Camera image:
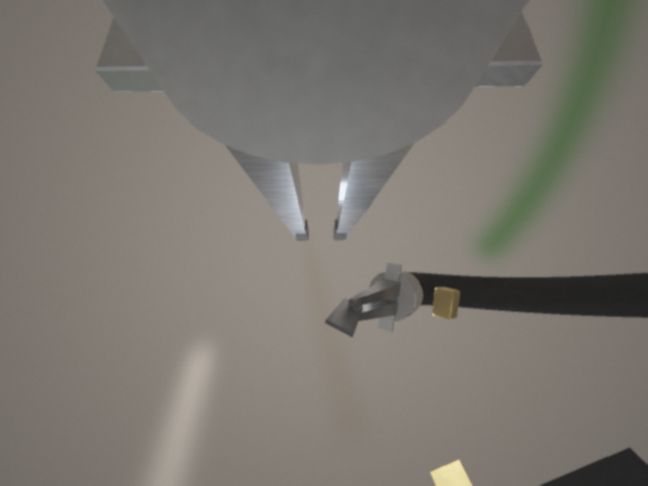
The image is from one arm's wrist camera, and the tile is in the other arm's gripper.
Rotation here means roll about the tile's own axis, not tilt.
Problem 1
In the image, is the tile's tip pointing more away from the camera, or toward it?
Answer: toward

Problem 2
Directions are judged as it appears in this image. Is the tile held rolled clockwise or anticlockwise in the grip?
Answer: clockwise

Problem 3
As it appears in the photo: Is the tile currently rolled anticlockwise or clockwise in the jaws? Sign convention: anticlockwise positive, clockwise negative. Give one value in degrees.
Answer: -15.6
